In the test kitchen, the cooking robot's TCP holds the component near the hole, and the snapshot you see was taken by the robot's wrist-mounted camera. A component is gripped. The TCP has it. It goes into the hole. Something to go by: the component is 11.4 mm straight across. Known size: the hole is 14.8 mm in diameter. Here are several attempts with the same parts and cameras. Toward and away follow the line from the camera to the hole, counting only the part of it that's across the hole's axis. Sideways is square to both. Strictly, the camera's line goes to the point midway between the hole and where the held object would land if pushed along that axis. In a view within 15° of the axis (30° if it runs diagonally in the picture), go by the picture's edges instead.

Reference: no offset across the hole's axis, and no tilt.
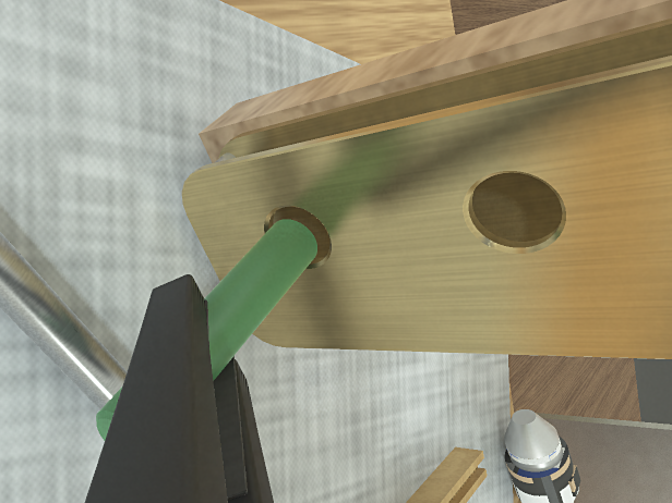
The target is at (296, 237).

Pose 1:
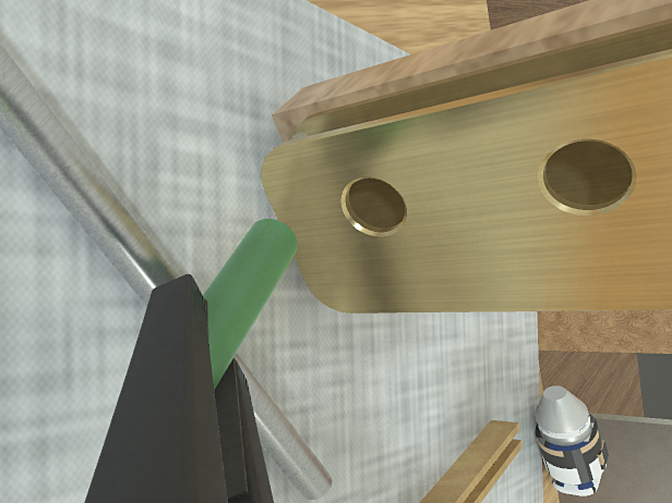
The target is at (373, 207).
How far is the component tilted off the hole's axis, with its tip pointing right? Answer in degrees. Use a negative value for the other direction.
-6
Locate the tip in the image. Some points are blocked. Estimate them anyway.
(274, 238)
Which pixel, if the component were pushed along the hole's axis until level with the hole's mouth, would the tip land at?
(323, 184)

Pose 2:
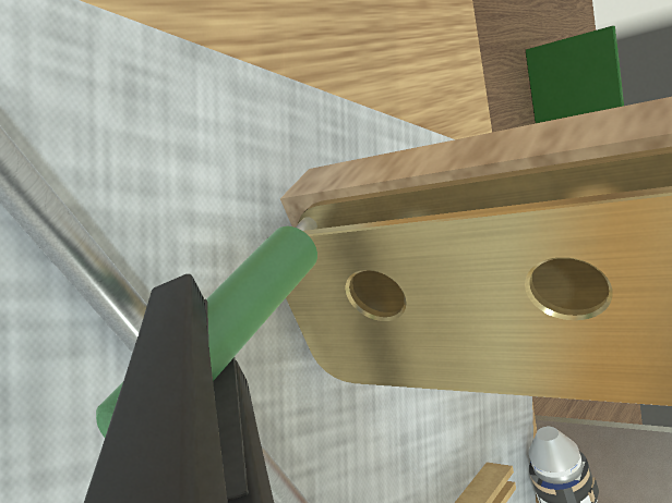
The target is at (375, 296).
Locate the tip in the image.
(295, 247)
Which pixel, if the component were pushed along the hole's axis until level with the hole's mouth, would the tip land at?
(340, 195)

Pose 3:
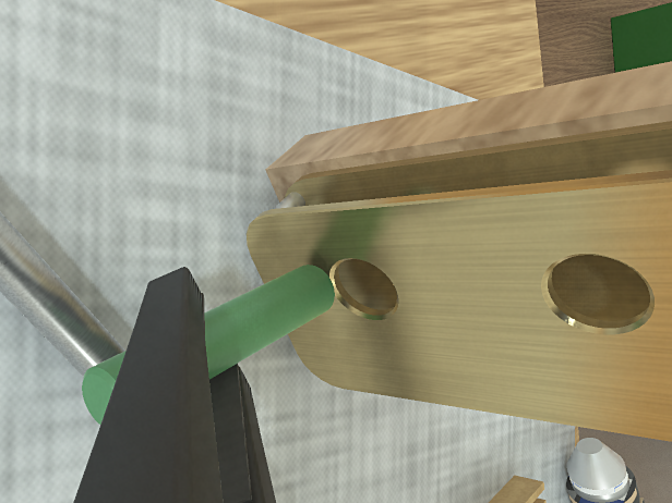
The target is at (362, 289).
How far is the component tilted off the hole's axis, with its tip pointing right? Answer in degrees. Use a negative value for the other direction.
12
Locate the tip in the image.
(314, 288)
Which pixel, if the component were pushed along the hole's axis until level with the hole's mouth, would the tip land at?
(321, 280)

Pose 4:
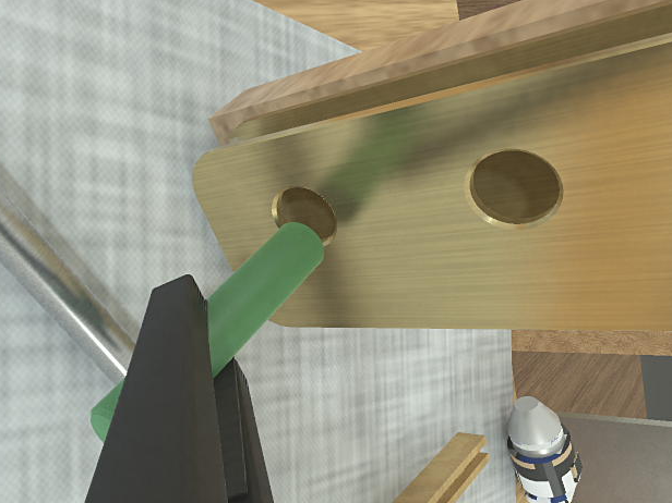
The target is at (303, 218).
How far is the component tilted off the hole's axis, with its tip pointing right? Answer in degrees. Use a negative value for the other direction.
2
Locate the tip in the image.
(302, 242)
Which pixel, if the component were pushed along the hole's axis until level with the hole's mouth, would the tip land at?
(319, 224)

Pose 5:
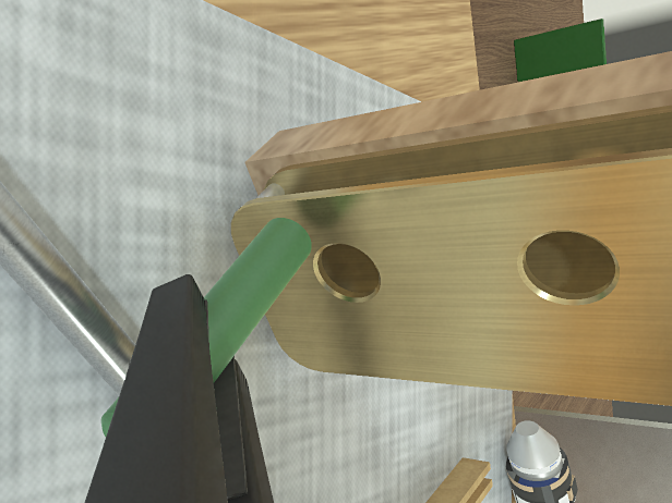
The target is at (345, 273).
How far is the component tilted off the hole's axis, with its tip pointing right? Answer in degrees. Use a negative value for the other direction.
-2
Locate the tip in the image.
(289, 237)
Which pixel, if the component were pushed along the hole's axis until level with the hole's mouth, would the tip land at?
(302, 222)

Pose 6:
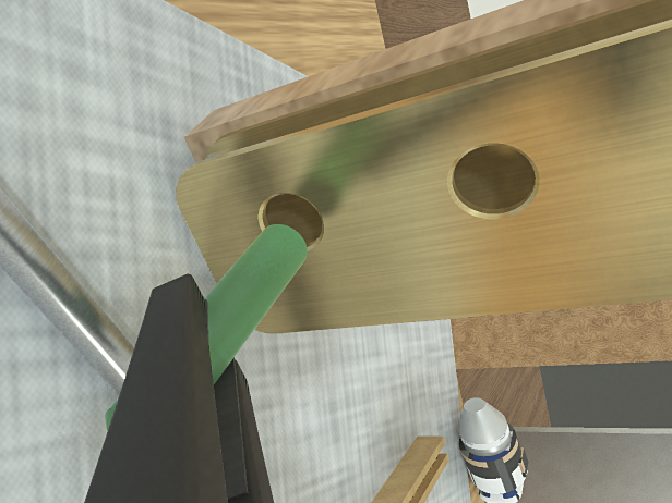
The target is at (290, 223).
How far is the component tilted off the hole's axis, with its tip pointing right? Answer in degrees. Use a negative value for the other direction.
2
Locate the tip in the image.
(284, 244)
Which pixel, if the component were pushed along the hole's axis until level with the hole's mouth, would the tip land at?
(301, 221)

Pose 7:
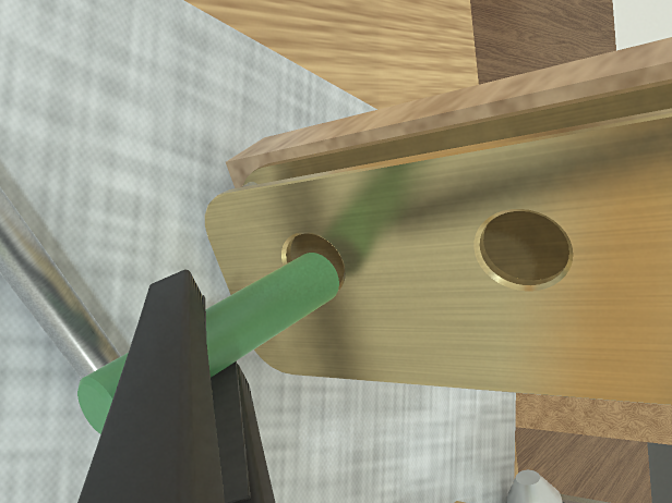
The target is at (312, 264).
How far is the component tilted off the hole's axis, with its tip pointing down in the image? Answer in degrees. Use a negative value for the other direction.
9
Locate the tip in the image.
(319, 275)
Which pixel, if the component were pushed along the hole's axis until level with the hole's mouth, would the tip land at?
(328, 266)
